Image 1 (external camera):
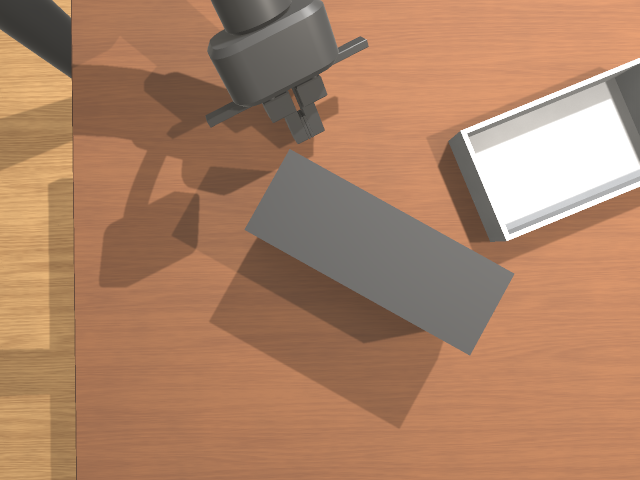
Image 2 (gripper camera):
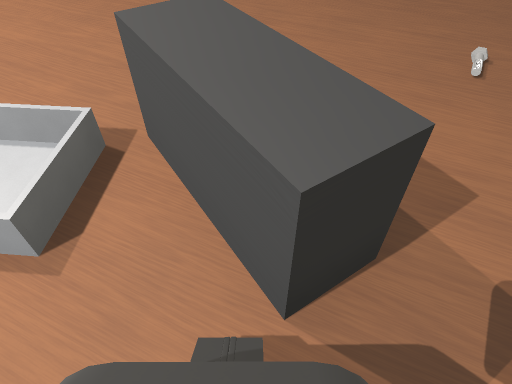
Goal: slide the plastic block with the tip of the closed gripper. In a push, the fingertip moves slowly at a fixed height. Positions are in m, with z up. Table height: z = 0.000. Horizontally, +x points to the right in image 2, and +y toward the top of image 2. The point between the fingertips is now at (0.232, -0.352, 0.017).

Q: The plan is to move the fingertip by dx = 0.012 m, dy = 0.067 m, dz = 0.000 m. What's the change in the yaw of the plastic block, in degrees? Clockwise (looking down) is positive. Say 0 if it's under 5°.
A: -16

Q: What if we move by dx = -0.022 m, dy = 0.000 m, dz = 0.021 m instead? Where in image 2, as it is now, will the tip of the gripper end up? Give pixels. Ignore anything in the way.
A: (164, 333)

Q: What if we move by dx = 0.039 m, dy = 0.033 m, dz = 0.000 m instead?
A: (319, 279)
